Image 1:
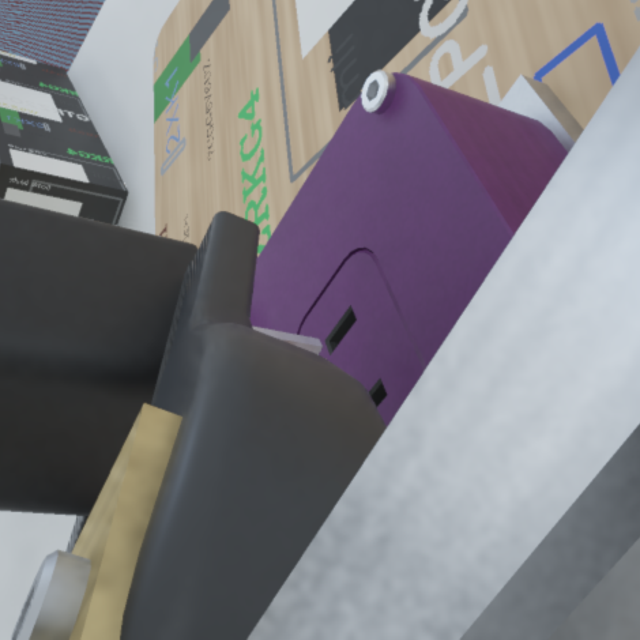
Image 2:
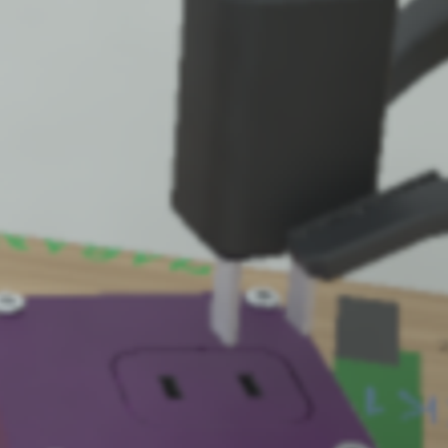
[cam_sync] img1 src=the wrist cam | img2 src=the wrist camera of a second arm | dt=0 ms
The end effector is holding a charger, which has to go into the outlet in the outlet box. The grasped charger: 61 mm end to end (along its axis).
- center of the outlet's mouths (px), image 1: (354, 366)
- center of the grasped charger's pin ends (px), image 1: (328, 397)
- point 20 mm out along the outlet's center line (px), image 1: (220, 348)
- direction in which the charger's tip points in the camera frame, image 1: [0.84, 0.22, 0.49]
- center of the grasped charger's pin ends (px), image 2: (260, 331)
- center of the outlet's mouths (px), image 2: (210, 386)
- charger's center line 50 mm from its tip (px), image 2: (286, 28)
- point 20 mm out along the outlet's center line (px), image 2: (224, 272)
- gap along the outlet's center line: 0.0081 m
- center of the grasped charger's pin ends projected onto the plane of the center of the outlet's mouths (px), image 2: (254, 377)
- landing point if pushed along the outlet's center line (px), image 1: (381, 402)

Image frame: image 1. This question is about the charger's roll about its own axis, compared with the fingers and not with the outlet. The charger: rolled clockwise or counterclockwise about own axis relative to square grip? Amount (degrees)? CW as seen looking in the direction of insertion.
counterclockwise, 1 degree

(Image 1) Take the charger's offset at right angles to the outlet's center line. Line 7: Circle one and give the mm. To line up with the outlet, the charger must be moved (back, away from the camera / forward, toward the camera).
Back, away from the camera, 7.0 mm

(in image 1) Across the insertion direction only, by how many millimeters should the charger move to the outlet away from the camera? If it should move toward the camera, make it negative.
+7.0 mm

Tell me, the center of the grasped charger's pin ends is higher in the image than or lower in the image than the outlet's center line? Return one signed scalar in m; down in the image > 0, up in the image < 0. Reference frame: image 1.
+0.0042

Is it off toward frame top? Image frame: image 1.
No

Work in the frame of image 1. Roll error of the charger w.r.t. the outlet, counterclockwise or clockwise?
counterclockwise

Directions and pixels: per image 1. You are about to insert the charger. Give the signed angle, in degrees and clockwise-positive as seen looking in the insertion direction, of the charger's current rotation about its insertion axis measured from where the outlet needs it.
-8°

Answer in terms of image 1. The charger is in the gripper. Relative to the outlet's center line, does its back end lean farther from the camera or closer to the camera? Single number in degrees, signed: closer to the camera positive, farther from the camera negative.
-1

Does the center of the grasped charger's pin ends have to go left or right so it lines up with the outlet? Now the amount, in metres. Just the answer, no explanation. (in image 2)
left, 0.0067 m

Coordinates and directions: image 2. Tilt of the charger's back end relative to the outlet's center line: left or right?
left
